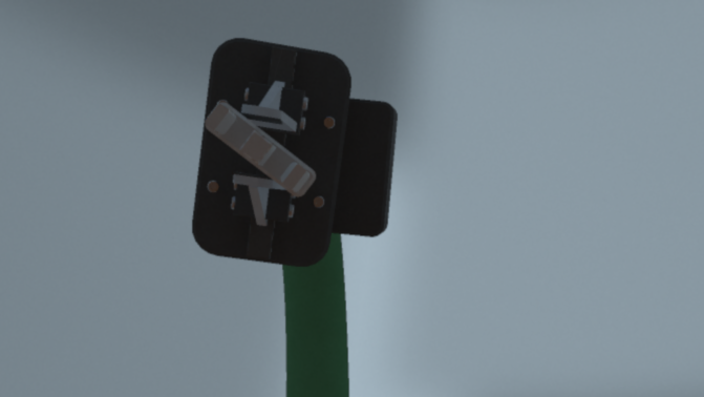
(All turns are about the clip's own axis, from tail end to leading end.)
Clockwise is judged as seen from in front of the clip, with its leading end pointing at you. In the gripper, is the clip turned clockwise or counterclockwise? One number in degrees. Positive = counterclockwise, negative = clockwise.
-29.8
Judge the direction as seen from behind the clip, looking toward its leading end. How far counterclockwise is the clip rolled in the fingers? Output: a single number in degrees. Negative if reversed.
29.8
